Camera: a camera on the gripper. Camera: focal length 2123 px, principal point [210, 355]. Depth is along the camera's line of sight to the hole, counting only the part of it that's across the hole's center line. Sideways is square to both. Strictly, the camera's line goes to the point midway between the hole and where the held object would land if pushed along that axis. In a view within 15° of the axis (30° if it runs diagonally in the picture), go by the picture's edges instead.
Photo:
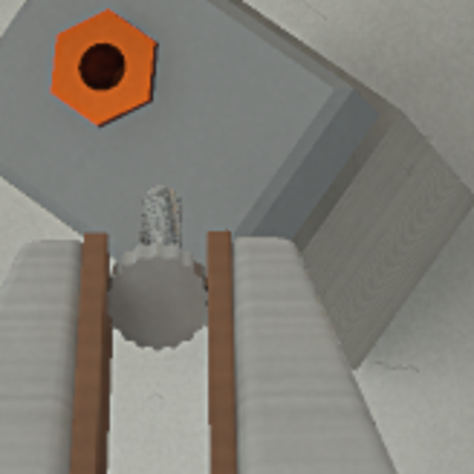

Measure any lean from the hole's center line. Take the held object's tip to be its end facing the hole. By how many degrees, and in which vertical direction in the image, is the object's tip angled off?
18° up
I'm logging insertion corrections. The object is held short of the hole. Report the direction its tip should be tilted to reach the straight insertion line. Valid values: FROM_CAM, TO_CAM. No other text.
TO_CAM
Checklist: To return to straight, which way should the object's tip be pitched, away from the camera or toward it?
The tip should be pitched 25° toward the camera.
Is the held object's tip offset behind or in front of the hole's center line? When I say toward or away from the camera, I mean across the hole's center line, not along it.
In front
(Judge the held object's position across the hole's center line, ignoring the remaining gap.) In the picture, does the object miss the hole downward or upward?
It misses downward in the picture.
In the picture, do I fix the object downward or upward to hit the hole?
Fix it upward in the picture.
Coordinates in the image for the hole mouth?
[102, 66]
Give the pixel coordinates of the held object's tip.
[162, 203]
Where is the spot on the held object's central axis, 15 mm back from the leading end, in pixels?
[158, 282]
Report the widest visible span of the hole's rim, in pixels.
49 px
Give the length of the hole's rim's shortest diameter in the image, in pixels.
46 px
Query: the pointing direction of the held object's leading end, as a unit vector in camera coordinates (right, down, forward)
[0.00, -0.43, 0.90]
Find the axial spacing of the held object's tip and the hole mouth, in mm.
27.6 mm
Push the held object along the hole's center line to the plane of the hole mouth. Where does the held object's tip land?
[235, 235]
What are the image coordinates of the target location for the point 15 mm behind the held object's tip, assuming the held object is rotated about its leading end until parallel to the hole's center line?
[111, 180]
